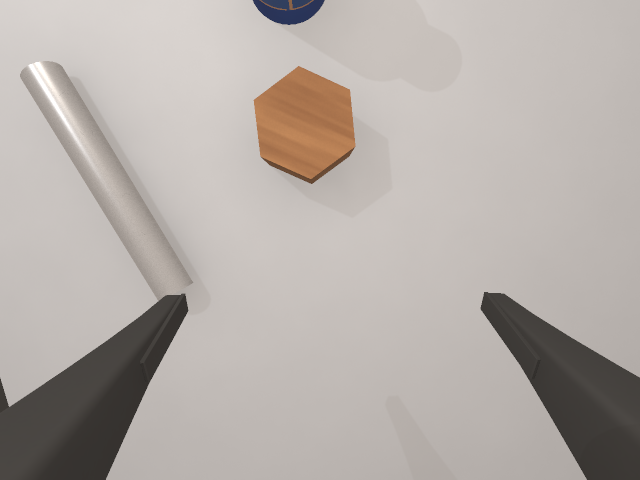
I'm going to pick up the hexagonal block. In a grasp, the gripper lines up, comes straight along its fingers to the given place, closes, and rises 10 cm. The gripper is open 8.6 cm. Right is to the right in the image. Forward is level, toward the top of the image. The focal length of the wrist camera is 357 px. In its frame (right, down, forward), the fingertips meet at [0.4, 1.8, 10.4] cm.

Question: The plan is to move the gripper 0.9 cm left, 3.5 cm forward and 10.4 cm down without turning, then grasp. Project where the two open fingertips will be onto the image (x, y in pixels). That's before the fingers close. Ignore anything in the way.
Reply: [235, 195] and [385, 195]

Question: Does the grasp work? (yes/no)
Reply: no

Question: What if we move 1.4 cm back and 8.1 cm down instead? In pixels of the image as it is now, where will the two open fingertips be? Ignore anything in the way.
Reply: [244, 287] and [408, 286]

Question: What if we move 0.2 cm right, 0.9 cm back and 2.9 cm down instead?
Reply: [221, 306] and [450, 304]
